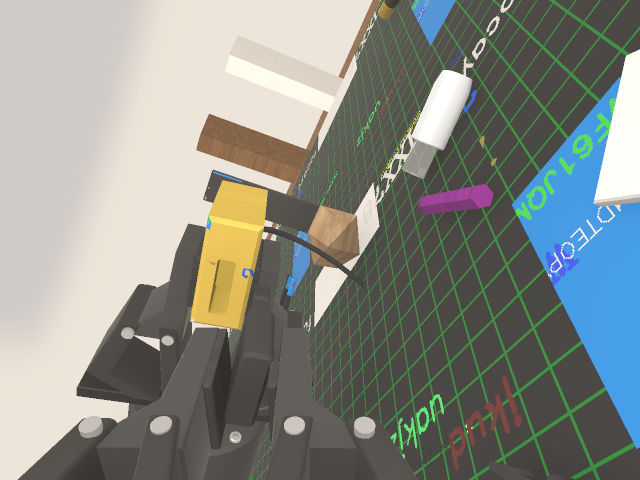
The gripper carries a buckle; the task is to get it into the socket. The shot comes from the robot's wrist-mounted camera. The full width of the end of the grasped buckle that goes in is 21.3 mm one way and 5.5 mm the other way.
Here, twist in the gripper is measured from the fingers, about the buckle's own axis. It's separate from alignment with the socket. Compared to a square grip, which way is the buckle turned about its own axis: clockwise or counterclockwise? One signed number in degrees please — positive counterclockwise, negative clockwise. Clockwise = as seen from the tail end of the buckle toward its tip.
-16

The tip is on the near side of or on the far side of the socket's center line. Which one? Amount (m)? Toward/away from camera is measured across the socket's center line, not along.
far side, 0.003 m

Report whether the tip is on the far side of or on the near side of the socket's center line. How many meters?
far side, 0.003 m

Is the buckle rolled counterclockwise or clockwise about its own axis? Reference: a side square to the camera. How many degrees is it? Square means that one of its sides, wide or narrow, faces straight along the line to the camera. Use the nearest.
clockwise, 8°
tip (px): (256, 309)
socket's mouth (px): (221, 288)
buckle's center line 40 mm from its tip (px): (248, 388)

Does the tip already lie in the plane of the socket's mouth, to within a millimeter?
no
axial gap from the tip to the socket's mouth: 0.005 m
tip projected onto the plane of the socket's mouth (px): (256, 300)
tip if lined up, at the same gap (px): (219, 296)
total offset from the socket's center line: 0.013 m
